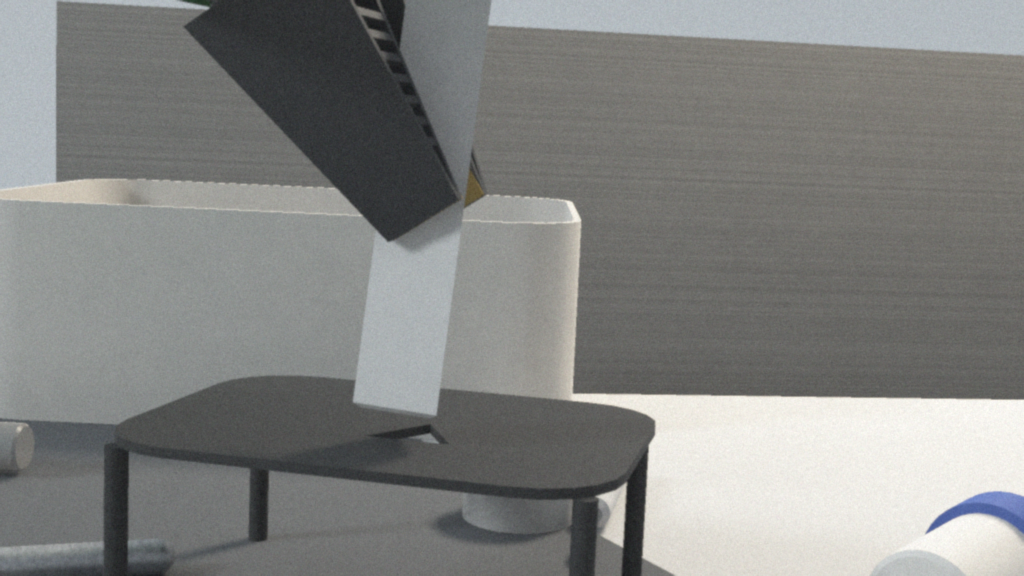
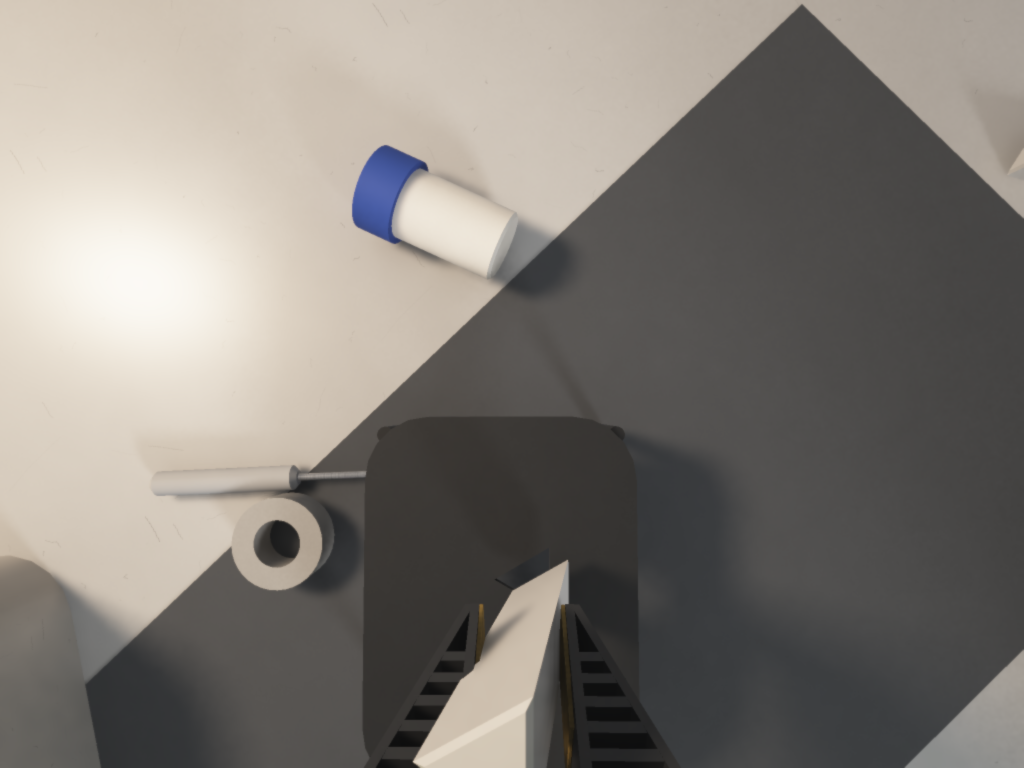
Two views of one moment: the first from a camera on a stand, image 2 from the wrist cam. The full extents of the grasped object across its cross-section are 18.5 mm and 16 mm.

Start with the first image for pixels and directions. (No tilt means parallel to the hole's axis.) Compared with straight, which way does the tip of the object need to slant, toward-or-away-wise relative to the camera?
Away from the camera
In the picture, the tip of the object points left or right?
left
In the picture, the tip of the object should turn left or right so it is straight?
right
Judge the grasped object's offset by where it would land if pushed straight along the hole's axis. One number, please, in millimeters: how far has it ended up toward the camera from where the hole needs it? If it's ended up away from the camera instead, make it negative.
+4.6 mm
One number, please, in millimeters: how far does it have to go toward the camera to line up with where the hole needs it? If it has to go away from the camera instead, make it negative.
-4.6 mm
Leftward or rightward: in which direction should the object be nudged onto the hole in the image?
Rightward
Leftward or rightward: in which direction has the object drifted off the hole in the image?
Leftward
